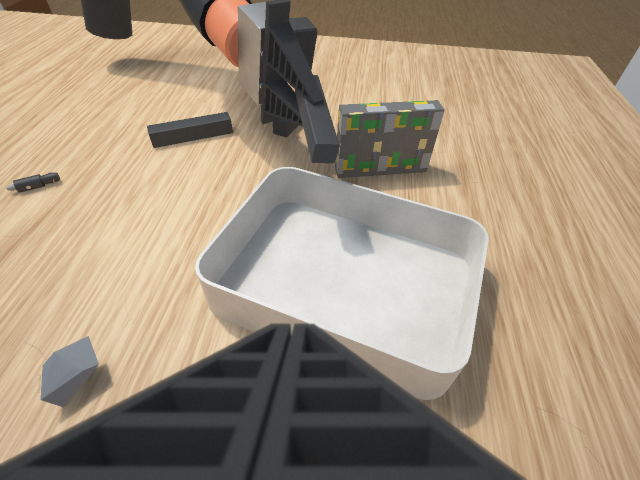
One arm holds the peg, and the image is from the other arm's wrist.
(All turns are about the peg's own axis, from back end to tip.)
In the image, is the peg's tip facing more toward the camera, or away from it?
Toward

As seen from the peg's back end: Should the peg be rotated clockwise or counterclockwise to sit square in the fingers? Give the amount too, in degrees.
Clockwise, 1 degree
